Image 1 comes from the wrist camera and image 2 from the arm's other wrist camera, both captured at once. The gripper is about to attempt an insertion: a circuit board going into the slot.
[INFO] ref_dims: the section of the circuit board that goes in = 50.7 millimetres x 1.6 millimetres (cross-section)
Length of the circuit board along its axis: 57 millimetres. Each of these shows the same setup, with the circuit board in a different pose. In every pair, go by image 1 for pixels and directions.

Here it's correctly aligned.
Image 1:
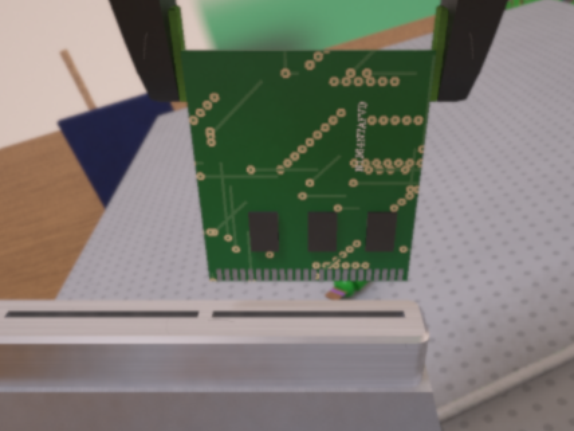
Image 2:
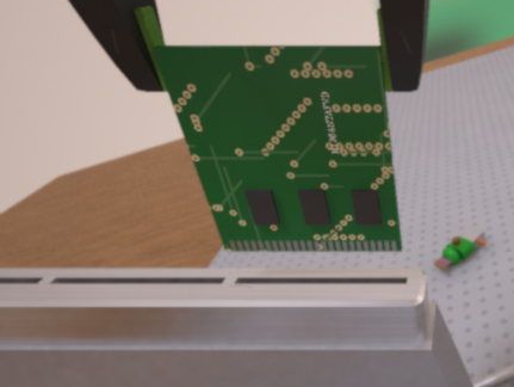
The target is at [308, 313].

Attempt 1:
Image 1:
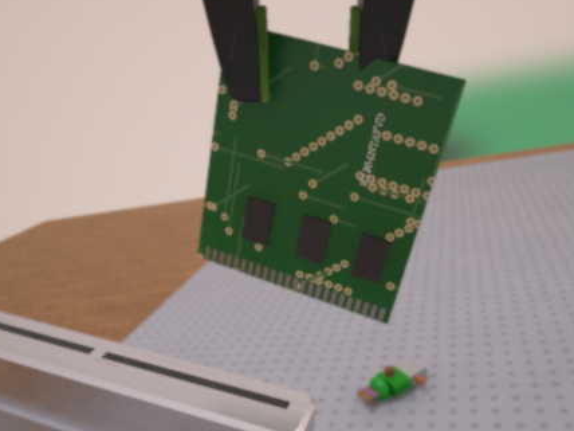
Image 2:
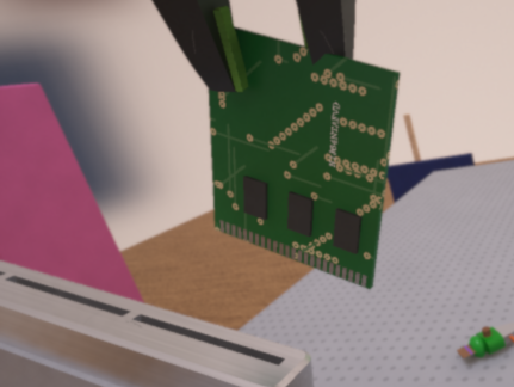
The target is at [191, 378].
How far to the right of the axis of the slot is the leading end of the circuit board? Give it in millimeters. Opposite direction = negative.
24.1
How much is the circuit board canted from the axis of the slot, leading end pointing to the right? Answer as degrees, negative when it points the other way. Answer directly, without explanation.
-8
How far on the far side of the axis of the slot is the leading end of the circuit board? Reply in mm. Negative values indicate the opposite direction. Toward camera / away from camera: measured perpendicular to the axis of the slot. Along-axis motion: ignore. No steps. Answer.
5.0
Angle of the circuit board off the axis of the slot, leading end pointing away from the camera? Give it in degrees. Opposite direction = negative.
4
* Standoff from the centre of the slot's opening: 22.7 mm

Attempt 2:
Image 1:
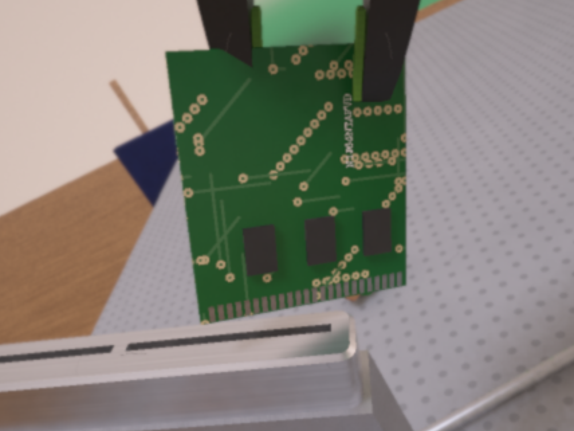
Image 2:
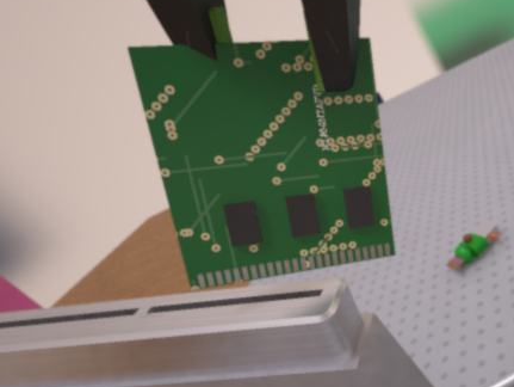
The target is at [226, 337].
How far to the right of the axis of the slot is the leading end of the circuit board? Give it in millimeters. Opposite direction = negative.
21.1
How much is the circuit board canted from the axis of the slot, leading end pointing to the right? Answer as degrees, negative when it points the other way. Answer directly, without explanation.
-10
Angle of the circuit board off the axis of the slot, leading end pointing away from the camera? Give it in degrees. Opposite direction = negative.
-14
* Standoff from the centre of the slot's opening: 6.7 mm

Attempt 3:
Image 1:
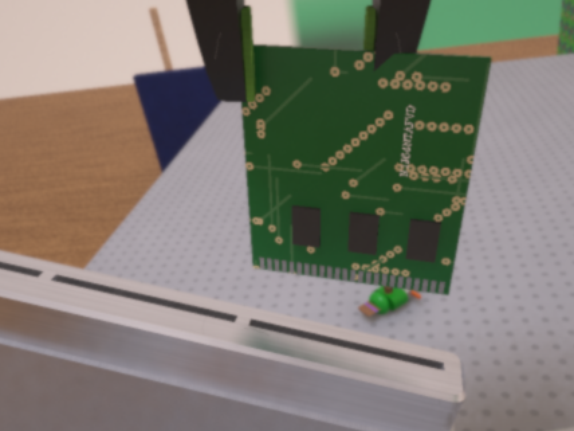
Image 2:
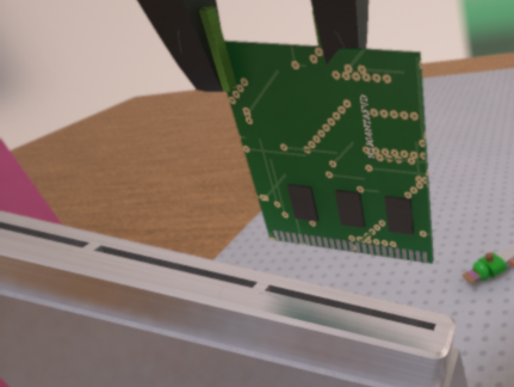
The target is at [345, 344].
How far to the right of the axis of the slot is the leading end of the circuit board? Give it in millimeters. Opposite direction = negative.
-3.2
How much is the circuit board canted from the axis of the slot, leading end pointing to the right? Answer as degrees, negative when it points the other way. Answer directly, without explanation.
8
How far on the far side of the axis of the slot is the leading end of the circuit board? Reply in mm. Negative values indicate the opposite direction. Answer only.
7.3
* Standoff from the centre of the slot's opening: 15.0 mm
